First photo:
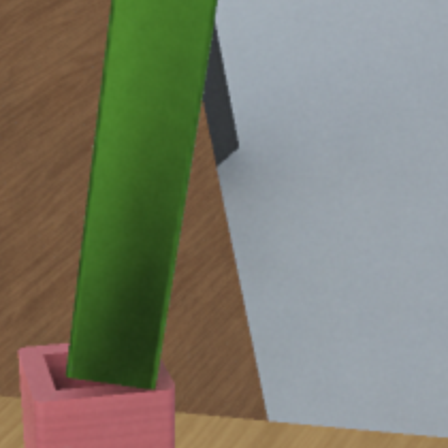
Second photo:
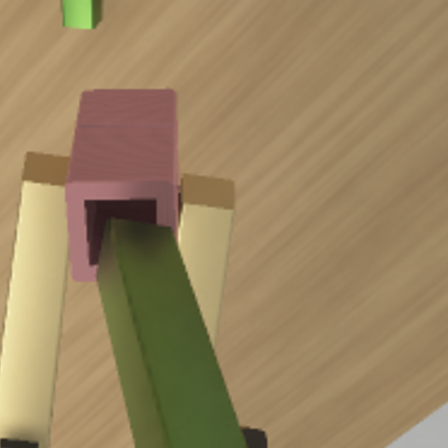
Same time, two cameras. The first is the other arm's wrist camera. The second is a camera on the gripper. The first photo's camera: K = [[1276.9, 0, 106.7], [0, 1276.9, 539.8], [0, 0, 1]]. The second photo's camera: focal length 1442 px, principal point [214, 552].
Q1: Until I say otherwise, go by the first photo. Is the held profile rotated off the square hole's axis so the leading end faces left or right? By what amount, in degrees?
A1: left, 9°

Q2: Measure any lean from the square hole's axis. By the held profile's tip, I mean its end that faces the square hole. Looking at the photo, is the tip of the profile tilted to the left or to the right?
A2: To the left.

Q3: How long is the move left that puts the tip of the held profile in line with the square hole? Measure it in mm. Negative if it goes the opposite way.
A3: 2.1

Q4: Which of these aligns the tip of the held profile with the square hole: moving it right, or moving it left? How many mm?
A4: left, 2.1 mm

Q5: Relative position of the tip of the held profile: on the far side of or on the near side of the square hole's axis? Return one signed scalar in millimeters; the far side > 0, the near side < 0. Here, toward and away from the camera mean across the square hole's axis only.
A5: -2.5

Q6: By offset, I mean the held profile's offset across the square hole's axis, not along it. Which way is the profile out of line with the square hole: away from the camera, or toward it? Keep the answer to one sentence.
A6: It is out of line toward the camera.

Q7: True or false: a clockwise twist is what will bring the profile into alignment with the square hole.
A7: False

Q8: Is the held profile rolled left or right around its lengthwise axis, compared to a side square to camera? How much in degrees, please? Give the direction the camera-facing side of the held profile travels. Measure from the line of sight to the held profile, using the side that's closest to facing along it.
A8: 0°

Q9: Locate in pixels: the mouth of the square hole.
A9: [94, 367]

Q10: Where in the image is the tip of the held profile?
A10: [112, 367]

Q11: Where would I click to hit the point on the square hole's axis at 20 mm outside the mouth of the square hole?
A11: [88, 192]

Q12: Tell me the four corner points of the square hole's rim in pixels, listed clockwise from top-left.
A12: [42, 354], [130, 346], [148, 381], [55, 390]

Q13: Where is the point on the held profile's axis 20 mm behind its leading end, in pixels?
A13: [138, 188]

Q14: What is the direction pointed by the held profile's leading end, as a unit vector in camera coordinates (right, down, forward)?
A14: [-0.13, 0.86, 0.49]

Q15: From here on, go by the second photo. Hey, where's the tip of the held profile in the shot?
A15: [134, 253]

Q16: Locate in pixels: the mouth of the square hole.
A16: [122, 232]

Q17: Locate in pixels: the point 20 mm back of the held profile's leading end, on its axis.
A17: [152, 317]

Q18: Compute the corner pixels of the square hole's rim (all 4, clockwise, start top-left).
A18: [84, 200], [156, 198], [158, 264], [89, 265]

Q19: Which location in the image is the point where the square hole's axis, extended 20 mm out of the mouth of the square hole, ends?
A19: [116, 296]

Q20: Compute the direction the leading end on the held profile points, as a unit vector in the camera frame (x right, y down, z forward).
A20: [-0.17, -0.60, 0.78]

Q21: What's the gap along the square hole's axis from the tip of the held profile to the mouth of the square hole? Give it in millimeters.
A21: 1.1 mm

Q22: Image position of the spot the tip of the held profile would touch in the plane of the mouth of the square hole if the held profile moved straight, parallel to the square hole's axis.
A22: [134, 250]

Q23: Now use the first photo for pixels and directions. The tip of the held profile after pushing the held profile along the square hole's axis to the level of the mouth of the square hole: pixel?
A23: [113, 376]

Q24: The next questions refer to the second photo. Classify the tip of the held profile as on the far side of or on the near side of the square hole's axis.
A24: far side

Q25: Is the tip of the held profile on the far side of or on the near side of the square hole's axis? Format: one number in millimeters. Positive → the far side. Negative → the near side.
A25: 2.6

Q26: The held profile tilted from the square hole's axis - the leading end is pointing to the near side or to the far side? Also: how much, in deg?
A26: far side, 1°
